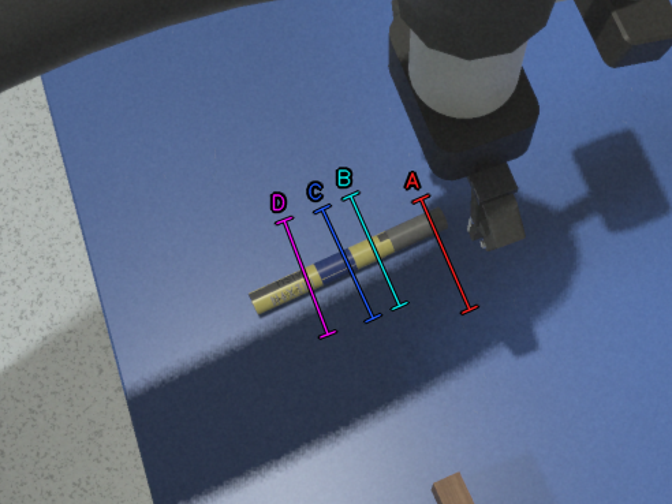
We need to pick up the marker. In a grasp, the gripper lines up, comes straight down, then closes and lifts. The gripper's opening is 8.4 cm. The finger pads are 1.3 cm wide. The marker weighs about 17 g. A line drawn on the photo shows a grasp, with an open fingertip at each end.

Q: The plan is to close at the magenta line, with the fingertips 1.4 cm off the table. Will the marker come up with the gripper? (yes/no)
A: no
